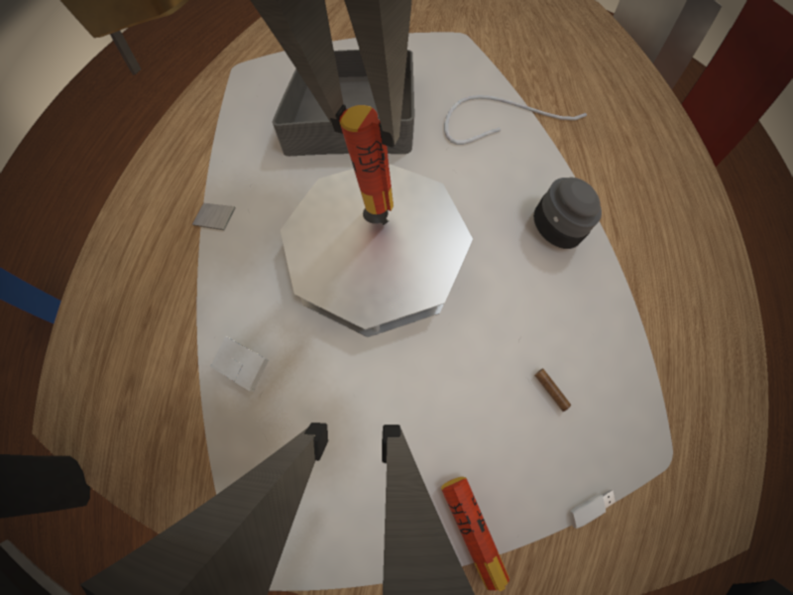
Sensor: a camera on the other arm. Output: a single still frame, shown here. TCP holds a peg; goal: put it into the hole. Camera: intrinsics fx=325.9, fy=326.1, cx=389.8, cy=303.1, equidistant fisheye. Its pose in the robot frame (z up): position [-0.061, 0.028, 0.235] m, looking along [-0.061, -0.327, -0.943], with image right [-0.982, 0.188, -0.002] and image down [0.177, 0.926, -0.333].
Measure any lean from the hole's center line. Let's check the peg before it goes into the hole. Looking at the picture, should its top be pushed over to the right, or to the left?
Right
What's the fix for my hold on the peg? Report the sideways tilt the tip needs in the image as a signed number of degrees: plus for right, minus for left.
-4°
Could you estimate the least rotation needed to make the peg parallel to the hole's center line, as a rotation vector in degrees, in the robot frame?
[8, -5, 0]
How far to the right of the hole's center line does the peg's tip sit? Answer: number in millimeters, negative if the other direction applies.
+2
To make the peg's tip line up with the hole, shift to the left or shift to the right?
left
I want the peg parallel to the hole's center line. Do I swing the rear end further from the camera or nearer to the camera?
further
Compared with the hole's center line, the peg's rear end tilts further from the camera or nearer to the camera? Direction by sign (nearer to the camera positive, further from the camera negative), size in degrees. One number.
+9
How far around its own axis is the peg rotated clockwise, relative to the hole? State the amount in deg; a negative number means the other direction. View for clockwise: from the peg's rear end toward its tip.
-24
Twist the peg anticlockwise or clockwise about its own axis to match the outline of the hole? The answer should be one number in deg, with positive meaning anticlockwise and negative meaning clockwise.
-24
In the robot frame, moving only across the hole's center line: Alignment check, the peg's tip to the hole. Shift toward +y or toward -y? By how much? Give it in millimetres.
-y, 1 mm
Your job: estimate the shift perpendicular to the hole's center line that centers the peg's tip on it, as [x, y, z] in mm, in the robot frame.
[1.7, -0.9, 0.0]
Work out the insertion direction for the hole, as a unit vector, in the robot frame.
[0.00, 0.00, -1.00]
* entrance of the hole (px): (375, 213)
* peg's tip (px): (377, 203)
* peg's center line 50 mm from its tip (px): (369, 166)
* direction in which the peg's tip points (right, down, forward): [0.06, 0.18, 0.98]
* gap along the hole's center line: 13 mm
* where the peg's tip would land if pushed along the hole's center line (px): (377, 213)
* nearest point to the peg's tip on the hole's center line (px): (374, 203)
